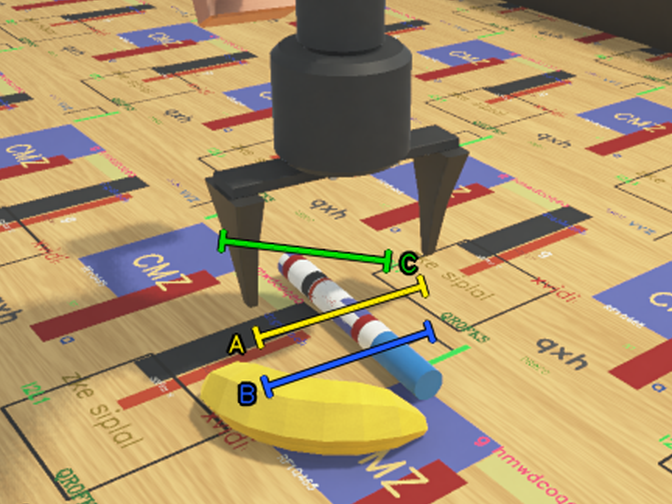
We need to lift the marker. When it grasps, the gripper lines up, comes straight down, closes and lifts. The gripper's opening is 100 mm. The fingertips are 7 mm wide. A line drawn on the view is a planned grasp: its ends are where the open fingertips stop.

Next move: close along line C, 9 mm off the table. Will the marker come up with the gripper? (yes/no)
no
